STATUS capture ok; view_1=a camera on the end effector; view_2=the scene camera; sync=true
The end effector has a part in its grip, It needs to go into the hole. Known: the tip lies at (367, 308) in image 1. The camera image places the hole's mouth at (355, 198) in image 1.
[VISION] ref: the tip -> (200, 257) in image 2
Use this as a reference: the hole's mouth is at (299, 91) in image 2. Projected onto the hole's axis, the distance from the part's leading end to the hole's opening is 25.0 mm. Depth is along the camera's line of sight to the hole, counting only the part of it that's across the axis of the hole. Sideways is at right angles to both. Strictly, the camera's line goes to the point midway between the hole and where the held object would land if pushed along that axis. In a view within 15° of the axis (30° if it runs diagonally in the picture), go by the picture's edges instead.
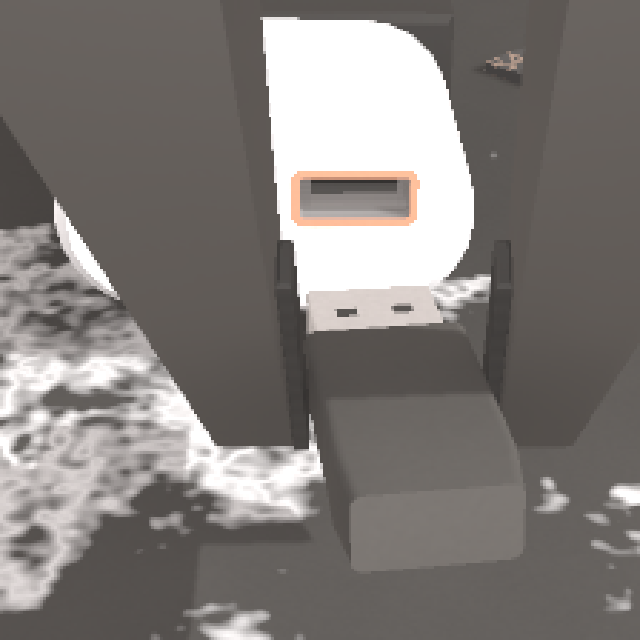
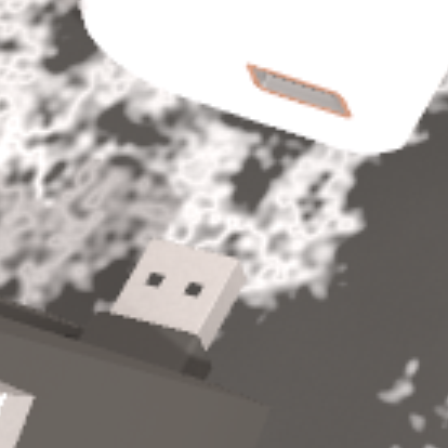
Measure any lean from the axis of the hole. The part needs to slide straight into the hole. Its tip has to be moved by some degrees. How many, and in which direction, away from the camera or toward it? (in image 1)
5 degrees, toward the camera.
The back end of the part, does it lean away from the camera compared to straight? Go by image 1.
No
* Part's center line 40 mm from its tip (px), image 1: (435, 521)
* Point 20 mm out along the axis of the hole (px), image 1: (364, 282)
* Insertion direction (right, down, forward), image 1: [-0.07, -0.57, 0.82]
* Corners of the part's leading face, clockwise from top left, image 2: (152, 236), (239, 257), (248, 278), (161, 256)
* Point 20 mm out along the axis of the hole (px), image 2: (220, 222)
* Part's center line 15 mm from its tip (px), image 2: (143, 357)
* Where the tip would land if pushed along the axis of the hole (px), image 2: (299, 91)
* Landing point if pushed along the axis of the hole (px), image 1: (355, 199)
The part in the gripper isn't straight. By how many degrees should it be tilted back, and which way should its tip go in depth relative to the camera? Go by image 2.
6°, tip toward the camera
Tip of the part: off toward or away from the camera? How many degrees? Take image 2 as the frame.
Away, 6°
